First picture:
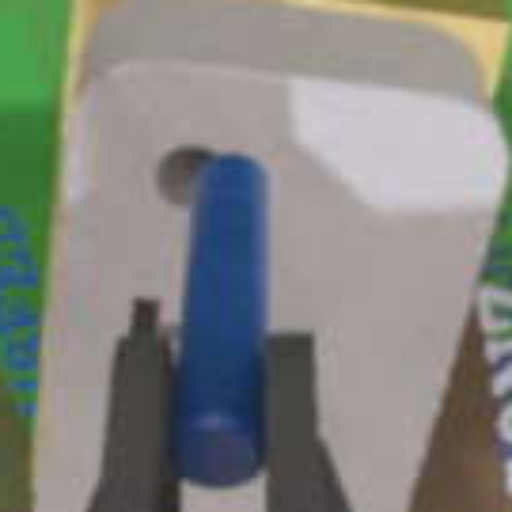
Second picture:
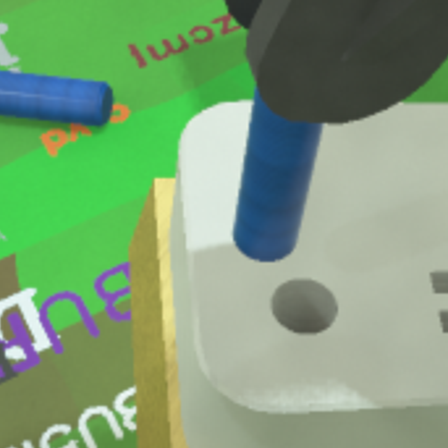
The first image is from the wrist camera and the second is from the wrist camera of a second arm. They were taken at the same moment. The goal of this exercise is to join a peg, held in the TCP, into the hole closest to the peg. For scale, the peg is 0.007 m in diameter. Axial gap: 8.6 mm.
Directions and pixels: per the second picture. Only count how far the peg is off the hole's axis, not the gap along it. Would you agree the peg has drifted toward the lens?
No
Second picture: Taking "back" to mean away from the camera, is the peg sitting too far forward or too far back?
too far back
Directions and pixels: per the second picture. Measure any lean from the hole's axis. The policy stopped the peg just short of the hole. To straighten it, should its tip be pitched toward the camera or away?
Its tip should be pitched toward the camera.
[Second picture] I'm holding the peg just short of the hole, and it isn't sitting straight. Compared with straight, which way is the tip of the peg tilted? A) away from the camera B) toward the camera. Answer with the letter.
A
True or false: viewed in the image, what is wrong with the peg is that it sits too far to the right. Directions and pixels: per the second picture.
False
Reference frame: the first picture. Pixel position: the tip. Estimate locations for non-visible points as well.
(231, 182)
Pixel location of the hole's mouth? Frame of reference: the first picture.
(192, 178)
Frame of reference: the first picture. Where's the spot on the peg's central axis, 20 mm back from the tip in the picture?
(224, 308)
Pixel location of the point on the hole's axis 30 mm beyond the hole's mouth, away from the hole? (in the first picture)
(189, 371)
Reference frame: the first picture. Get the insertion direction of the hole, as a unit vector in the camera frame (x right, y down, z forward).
[-0.05, -0.51, 0.86]
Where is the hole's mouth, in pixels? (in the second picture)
(304, 306)
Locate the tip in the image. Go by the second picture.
(264, 238)
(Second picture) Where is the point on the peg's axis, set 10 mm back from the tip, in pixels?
(275, 181)
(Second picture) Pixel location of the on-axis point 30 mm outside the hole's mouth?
(352, 125)
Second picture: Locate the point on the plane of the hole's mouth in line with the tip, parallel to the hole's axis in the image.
(254, 284)
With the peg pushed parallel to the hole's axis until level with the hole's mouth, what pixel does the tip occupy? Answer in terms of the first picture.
(230, 136)
